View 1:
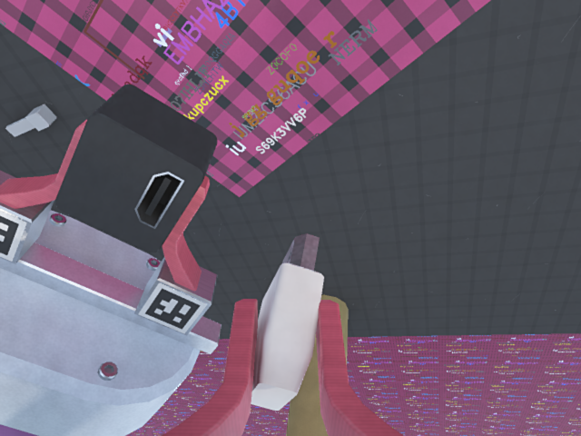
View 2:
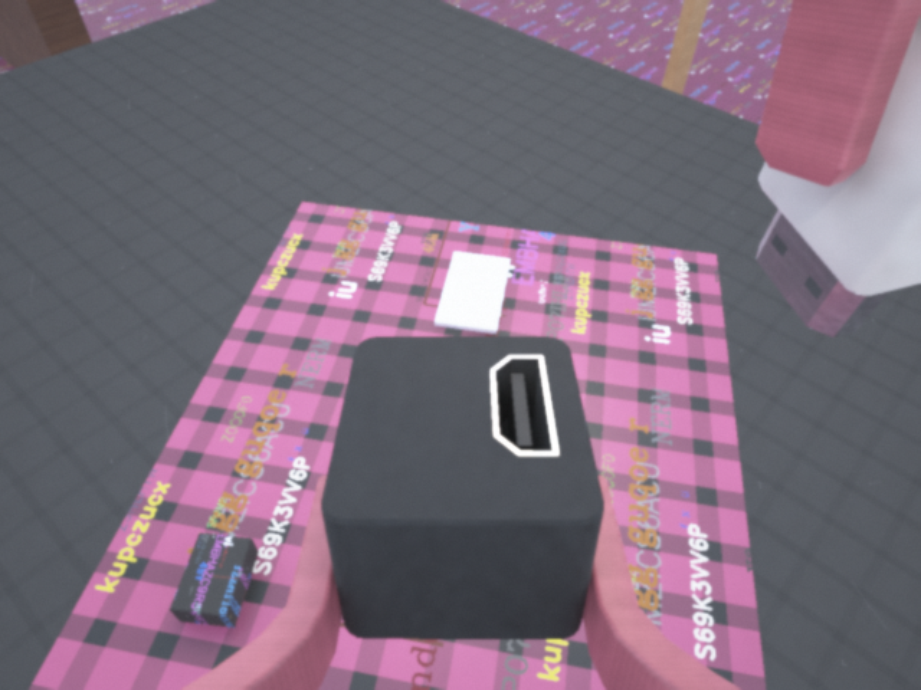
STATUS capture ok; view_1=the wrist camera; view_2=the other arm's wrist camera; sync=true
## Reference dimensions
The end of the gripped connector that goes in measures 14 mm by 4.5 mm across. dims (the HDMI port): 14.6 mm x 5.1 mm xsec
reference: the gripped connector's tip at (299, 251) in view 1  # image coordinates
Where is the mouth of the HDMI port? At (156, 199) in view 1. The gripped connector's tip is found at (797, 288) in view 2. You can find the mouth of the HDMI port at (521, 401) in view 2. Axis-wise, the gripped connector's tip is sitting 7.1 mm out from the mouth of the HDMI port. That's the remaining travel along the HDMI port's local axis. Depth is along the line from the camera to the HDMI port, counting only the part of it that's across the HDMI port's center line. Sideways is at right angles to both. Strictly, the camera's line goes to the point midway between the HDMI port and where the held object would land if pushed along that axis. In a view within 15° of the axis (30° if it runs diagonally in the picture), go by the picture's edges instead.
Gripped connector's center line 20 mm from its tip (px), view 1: (281, 338)
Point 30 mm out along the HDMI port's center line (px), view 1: (103, 300)
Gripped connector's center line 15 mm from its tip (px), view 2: (868, 178)
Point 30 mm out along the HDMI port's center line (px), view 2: (543, 100)
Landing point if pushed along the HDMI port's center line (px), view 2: (778, 341)
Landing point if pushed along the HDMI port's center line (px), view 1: (299, 231)
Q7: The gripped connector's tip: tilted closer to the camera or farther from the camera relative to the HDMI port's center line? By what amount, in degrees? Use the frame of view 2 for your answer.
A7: 16° farther
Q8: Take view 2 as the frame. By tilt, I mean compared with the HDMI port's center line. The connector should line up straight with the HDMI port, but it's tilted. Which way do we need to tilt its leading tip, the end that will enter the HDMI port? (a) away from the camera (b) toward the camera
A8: b
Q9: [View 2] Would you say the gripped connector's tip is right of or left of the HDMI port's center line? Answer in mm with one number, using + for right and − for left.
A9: +25
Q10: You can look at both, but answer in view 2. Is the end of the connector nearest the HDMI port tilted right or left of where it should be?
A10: left
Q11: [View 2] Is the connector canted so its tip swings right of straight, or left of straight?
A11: Left
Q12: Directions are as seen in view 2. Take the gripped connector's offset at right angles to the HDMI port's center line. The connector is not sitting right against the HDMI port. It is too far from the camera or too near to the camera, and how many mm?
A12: Too far from the camera, by 21 mm.
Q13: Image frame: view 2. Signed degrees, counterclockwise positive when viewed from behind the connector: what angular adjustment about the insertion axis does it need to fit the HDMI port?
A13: -17
